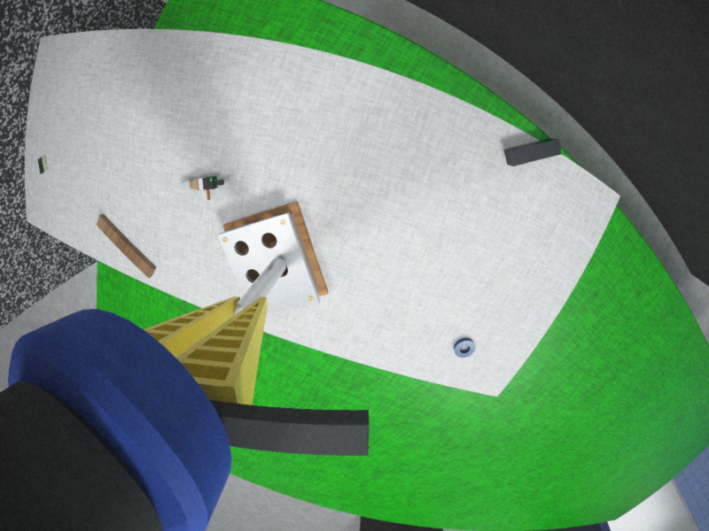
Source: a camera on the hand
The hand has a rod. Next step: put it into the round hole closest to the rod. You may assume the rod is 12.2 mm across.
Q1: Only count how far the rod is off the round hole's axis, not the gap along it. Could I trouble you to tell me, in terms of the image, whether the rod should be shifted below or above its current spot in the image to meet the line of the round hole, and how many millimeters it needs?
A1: Below, 5.4 mm
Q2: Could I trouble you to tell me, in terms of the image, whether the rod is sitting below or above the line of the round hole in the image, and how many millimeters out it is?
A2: Above, 5.4 mm
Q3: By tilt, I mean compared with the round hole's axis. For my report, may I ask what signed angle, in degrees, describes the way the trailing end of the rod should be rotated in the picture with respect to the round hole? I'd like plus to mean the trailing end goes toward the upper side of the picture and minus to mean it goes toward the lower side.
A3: -2°
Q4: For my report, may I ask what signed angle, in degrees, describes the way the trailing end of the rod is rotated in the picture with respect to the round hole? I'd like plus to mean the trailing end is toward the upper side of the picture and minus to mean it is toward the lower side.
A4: +2°
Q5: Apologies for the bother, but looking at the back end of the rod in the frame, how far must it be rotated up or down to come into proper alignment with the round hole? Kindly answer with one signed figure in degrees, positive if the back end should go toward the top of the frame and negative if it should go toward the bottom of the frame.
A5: -2°
